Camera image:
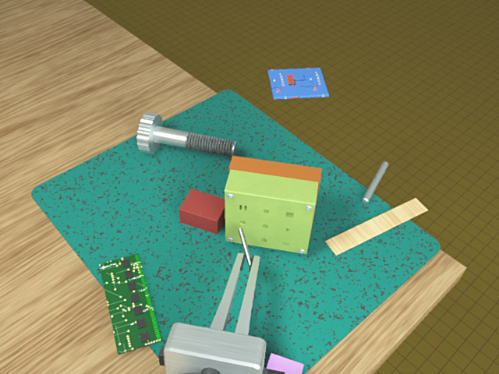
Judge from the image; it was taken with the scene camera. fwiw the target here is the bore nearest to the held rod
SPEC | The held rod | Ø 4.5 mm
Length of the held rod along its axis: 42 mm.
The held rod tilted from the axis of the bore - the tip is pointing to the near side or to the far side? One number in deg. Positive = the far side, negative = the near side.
-14
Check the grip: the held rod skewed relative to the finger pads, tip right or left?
Left
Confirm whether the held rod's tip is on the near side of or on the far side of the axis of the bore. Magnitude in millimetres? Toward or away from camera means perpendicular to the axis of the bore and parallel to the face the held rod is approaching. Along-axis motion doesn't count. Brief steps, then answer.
Tip at (240, 229), bore at (242, 222)
Gap along the axis ≈ 8.0 mm
Pushed straight in, it lands at (242, 222)
Its miss has a component of 0.2 px to the far side
Scale that way ≈ 0.63 px/mm
Offset = 0.2 / 0.63 = 0.3 mm
Answer: 0.3 mm to the far side
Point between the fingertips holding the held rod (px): (249, 255)
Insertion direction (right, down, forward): [0.18, -0.72, 0.67]
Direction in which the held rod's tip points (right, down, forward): [-0.27, -0.87, 0.42]
